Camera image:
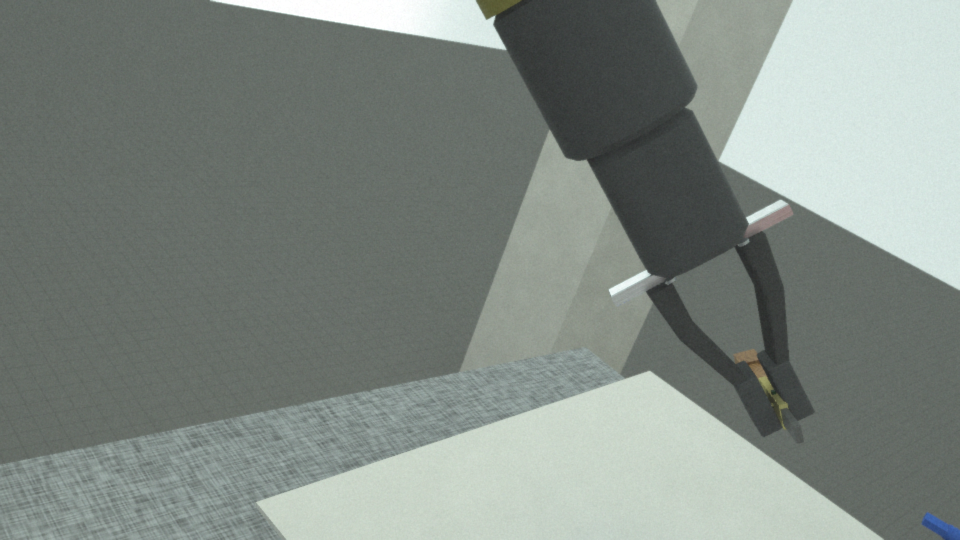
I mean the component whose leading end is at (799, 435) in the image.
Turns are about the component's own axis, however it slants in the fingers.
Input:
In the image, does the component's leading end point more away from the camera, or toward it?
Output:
toward

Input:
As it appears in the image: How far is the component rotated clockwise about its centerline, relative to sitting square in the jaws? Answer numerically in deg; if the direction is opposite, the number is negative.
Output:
14

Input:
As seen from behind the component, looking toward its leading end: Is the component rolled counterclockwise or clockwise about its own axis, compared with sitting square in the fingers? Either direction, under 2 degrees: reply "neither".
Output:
counterclockwise

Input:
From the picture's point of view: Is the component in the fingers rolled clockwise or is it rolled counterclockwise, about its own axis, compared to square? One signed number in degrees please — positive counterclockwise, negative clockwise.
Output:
-14

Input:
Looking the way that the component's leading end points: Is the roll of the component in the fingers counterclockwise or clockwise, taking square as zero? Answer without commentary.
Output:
counterclockwise
